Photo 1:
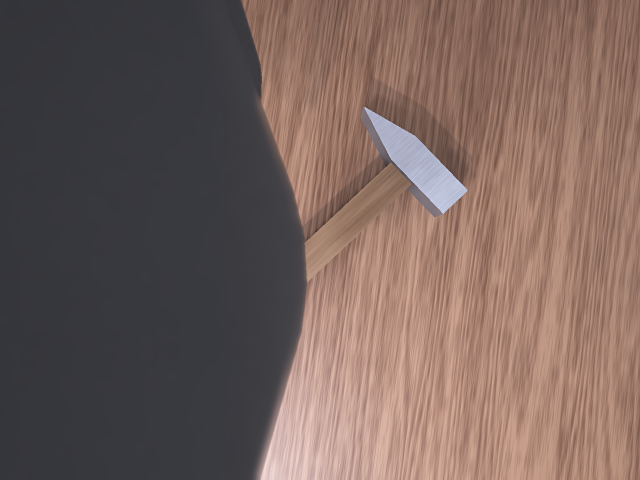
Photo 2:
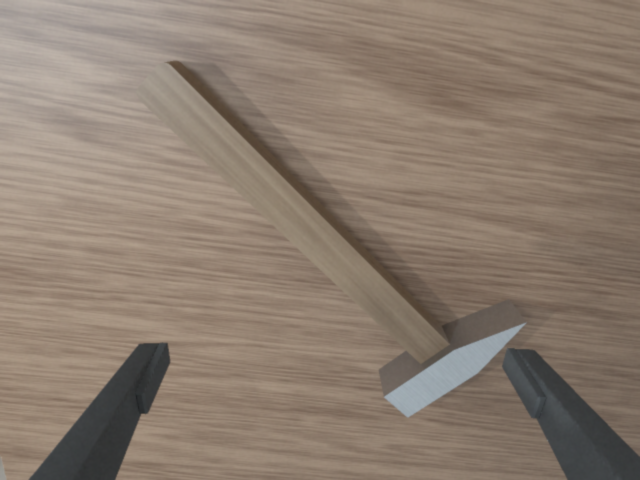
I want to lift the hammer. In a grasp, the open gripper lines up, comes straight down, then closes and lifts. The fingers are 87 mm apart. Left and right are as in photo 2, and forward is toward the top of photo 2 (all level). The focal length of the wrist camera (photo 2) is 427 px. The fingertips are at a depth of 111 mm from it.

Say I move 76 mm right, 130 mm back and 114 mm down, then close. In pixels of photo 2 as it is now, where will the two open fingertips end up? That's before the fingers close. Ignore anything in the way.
(375, 393) and (511, 395)

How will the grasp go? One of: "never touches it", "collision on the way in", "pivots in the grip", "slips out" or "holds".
slips out

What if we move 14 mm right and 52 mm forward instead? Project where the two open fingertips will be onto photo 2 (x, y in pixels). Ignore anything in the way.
(201, 150) and (615, 162)

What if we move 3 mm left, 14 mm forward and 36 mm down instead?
(188, 242) and (457, 248)

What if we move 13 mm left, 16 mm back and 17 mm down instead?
(150, 357) and (429, 361)

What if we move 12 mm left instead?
(124, 351) and (459, 356)
